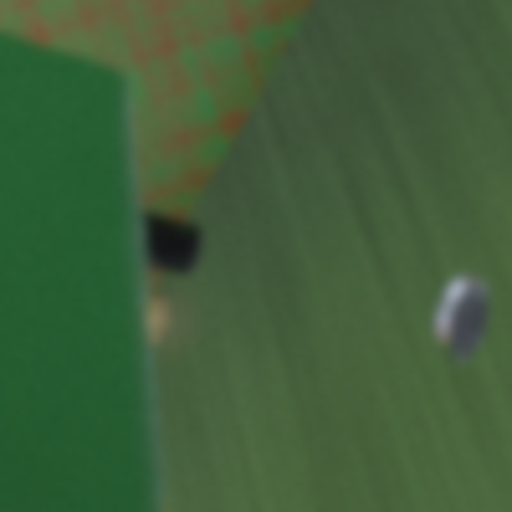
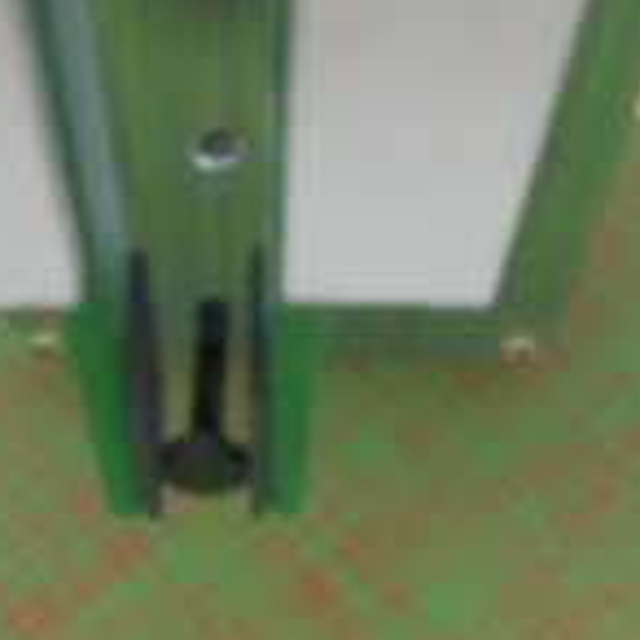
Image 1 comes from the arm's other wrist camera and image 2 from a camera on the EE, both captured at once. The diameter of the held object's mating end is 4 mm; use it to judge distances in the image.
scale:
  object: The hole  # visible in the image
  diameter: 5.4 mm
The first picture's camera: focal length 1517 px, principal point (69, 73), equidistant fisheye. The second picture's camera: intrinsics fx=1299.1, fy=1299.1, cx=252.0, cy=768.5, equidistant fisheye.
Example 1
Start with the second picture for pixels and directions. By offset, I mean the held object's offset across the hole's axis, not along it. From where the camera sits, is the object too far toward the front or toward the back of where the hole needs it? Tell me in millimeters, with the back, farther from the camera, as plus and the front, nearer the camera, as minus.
+2 mm
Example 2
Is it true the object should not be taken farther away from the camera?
Yes
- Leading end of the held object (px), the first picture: (191, 250)
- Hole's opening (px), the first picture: (462, 319)
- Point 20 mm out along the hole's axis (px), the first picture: (232, 272)
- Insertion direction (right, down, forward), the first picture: [0.92, 0.23, 0.30]
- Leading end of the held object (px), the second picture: (214, 304)
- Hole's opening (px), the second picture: (216, 149)
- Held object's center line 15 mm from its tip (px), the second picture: (206, 418)
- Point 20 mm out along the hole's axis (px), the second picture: (213, 276)
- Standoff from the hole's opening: 23 mm
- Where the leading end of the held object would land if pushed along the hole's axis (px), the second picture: (216, 157)
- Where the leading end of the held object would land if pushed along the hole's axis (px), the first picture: (456, 305)
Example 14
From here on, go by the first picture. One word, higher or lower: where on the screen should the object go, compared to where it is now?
lower
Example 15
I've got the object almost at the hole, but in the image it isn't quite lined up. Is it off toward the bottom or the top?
top
